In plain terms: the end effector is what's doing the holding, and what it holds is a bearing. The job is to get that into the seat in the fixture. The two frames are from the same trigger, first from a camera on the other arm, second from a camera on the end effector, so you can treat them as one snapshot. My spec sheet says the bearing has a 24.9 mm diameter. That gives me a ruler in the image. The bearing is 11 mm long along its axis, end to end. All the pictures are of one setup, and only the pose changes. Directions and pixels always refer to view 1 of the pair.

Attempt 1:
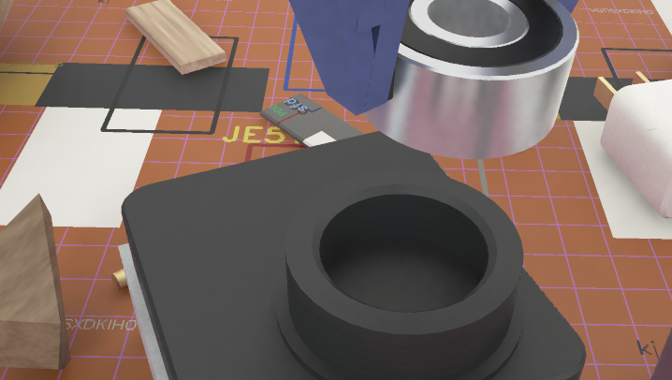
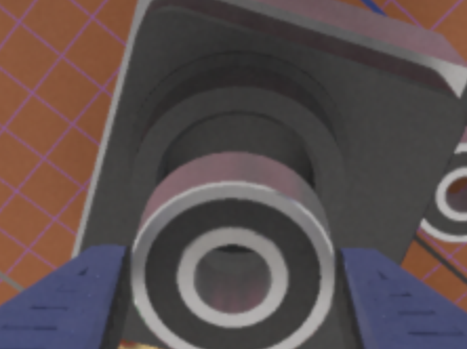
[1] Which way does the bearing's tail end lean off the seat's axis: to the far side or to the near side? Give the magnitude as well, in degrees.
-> near side, 2°

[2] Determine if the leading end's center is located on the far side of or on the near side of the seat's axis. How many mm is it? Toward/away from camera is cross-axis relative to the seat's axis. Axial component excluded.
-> near side, 3.4 mm

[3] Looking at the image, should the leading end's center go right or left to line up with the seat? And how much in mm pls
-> left, 4.8 mm

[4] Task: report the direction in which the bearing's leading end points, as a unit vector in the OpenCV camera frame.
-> [-0.09, 0.72, 0.68]

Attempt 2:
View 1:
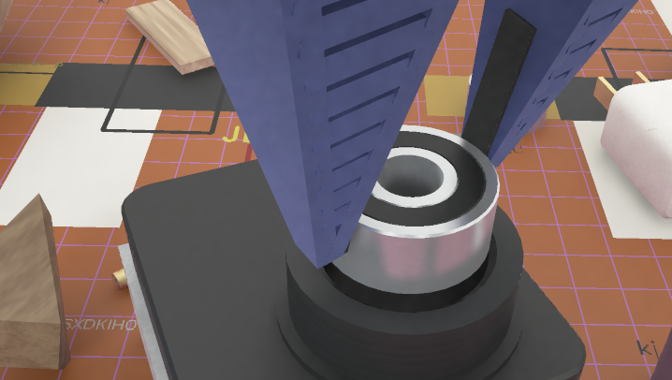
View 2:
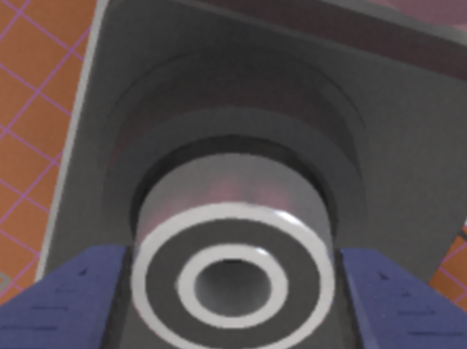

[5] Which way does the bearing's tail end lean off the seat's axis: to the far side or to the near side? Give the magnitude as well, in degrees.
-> 0°

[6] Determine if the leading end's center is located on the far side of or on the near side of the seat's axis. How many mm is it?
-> 0.0 mm

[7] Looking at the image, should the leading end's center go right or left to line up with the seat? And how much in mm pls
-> 0.0 mm

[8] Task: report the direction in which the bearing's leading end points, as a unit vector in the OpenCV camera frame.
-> [-0.04, 0.75, 0.66]

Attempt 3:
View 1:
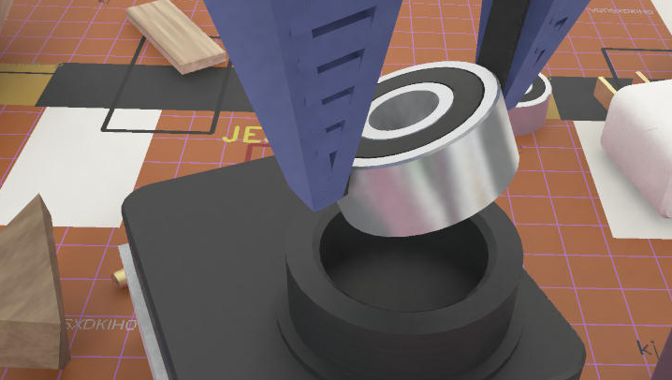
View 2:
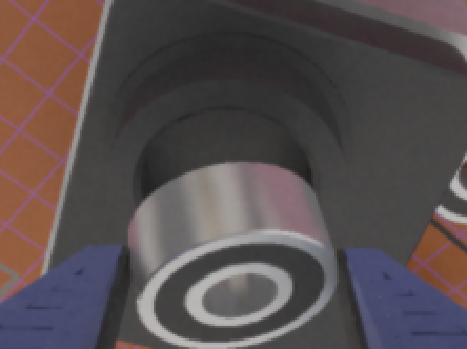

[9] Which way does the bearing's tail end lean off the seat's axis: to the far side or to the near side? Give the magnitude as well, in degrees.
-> far side, 4°

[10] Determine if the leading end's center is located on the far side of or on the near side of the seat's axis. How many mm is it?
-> near side, 2.3 mm

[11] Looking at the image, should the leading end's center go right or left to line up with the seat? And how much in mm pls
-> left, 2.4 mm

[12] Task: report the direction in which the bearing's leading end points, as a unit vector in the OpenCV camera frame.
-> [0.32, 0.77, 0.55]
